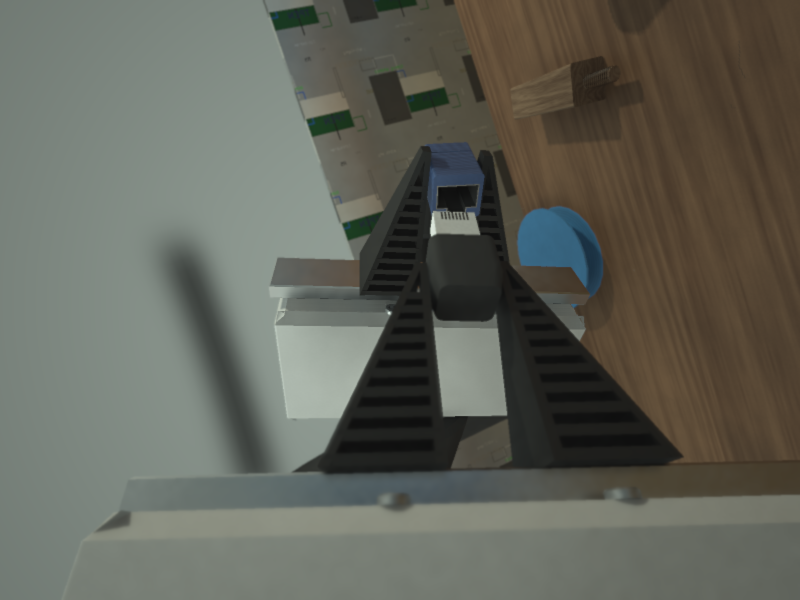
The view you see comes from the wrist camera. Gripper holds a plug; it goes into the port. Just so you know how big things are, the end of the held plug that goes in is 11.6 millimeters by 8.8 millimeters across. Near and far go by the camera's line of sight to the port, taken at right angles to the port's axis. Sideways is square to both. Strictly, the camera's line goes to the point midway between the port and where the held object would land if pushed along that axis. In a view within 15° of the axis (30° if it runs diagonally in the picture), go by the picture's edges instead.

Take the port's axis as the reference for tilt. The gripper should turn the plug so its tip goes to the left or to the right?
So the tip goes to the left.

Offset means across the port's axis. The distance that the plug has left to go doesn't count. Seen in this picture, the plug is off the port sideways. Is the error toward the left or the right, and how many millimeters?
Toward the left, 4 mm

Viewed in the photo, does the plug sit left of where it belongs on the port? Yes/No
Yes

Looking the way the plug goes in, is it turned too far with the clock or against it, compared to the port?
With it

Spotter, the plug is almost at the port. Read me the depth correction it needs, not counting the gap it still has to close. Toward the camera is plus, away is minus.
-2 mm

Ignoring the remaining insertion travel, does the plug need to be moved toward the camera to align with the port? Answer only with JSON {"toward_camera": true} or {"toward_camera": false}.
{"toward_camera": false}
